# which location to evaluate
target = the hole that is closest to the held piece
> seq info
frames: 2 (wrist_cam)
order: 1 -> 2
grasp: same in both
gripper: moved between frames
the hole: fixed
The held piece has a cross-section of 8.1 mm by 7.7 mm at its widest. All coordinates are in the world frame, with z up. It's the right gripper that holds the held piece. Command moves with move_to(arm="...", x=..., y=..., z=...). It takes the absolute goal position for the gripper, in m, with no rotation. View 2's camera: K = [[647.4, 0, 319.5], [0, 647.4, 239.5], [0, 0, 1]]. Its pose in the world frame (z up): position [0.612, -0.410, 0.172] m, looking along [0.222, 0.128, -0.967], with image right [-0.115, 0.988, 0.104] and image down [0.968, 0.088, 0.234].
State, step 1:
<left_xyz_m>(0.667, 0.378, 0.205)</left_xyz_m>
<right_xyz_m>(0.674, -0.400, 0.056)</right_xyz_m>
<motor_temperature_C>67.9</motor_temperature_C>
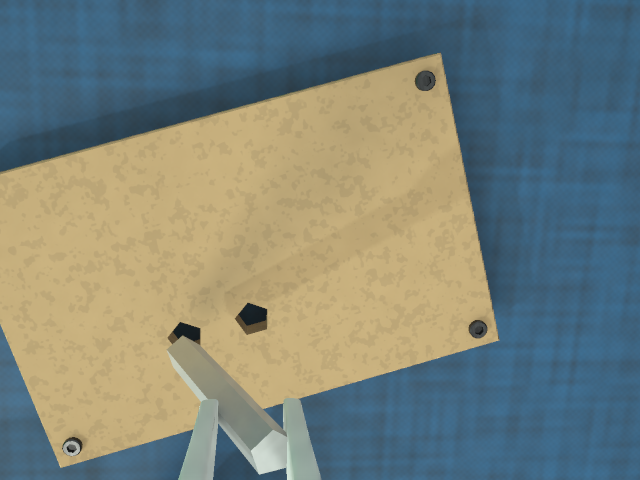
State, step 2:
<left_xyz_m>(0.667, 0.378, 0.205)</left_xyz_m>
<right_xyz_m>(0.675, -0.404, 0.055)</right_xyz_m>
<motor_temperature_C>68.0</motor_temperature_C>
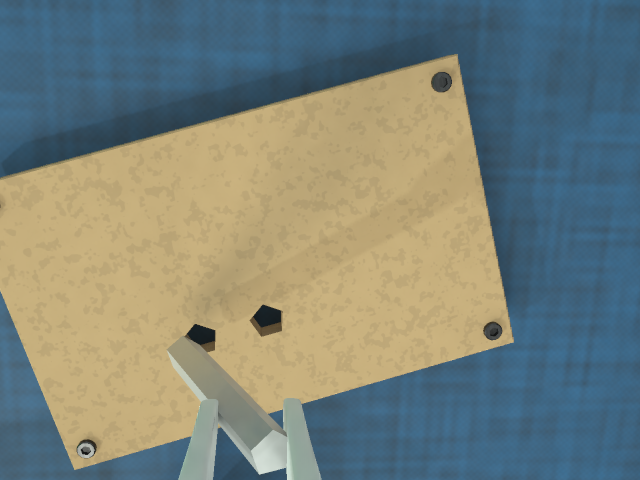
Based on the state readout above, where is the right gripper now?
(0.675, -0.404, 0.055)
